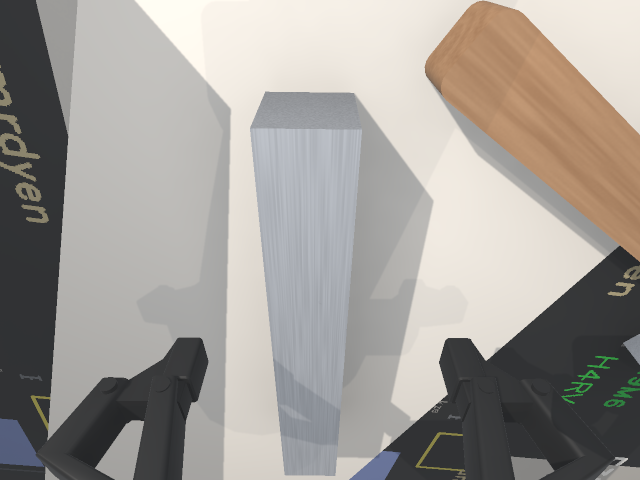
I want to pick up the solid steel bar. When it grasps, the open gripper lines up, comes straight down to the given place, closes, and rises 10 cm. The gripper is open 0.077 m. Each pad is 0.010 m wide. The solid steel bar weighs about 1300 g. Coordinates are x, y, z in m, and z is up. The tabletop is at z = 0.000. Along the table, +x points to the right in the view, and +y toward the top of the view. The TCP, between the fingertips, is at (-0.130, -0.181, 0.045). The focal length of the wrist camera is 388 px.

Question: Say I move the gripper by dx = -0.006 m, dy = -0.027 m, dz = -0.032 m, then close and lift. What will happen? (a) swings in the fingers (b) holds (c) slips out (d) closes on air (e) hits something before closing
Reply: b

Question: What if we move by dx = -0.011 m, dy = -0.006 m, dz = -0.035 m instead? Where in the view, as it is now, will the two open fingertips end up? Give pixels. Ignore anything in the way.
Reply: (203, 288) and (391, 289)
